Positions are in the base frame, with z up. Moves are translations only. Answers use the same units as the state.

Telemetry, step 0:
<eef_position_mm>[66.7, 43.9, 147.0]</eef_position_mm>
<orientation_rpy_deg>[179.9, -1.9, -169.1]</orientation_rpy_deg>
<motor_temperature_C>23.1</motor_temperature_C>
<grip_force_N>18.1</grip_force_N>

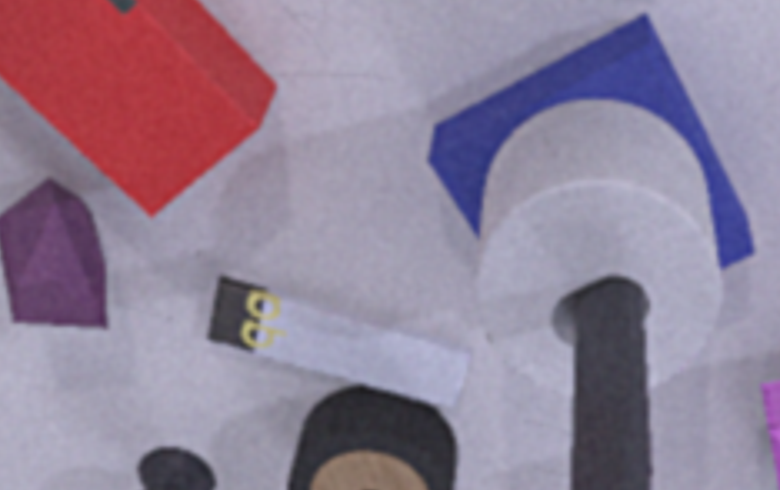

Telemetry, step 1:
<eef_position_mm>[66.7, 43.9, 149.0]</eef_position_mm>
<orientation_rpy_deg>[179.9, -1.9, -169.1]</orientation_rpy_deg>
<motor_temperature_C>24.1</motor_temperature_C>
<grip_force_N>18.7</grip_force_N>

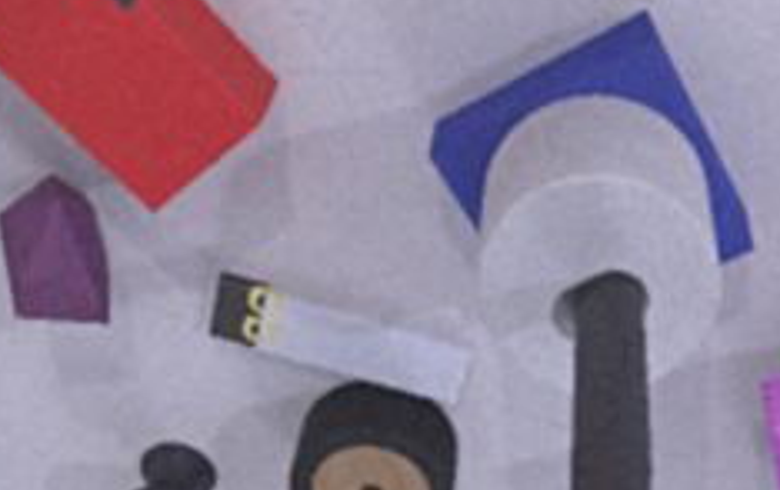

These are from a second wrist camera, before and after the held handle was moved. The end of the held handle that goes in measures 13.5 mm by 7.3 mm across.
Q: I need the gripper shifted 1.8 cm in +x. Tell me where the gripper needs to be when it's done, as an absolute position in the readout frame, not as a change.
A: [84.7, 43.9, 149.0]

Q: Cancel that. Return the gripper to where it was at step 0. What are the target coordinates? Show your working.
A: Now at [66.7, 43.9, 149.0]
Move by [0.0, 0.0, -2.0]
x: 66.7 + 0.0 = 66.7
y: 43.9 + 0.0 = 43.9
z: 149.0 - 2.0 = 147.0
Answer: [66.7, 43.9, 147.0]
